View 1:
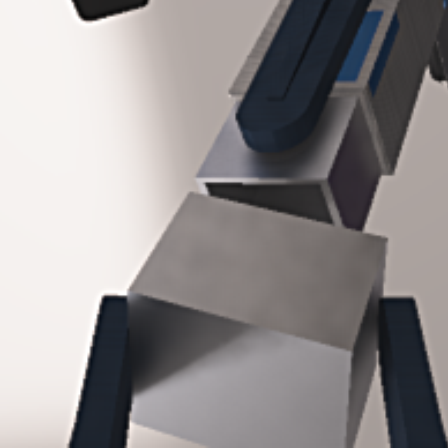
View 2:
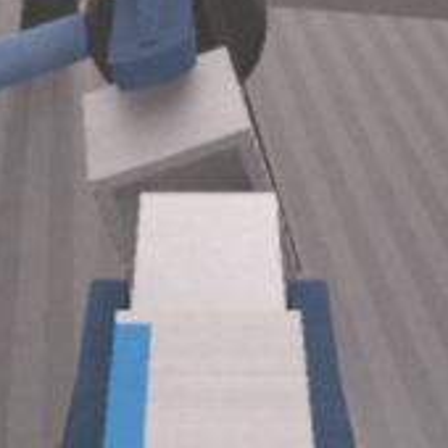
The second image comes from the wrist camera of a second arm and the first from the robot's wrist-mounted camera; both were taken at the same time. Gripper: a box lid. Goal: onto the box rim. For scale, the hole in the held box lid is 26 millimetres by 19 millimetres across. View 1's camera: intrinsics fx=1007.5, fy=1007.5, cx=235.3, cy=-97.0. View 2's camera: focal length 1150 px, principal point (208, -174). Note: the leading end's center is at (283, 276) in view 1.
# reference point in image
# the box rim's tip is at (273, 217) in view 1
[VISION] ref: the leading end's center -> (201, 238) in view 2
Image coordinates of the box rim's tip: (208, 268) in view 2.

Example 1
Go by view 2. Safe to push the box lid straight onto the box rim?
Not yet. Swing the box lid's back end 8.0° to the right and 3.3° nearer to the camera, pivoting on its leading end. Twist it 16.4° anticlockwise, as seen from its back end. Shift the box lid 0.10 cm to the right and 0.66 cm nearer to the camera. Then guide it straight on.
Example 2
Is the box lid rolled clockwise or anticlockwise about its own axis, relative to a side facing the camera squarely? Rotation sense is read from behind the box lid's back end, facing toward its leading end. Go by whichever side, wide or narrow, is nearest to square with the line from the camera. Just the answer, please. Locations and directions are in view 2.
clockwise
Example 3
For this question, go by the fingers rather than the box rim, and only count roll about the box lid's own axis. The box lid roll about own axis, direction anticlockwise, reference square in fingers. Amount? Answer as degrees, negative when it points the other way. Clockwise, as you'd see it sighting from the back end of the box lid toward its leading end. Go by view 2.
-1.5
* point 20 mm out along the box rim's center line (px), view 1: (232, 312)
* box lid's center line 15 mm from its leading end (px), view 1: (253, 346)
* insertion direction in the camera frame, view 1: [0.34, -0.47, 0.81]
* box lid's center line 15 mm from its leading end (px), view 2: (188, 177)
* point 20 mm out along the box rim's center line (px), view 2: (208, 171)
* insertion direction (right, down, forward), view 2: [0.00, 0.36, -0.93]
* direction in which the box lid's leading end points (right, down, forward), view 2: [0.14, 0.30, -0.94]
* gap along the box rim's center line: 1.33 cm
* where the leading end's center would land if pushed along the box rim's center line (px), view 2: (200, 307)
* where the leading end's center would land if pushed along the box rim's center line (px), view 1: (308, 213)
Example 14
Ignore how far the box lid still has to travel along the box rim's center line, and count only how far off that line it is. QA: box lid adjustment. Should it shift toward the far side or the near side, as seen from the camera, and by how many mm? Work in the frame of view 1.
Far side, 4.5 mm
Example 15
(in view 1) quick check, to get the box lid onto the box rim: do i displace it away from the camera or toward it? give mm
away from the camera, 4.5 mm
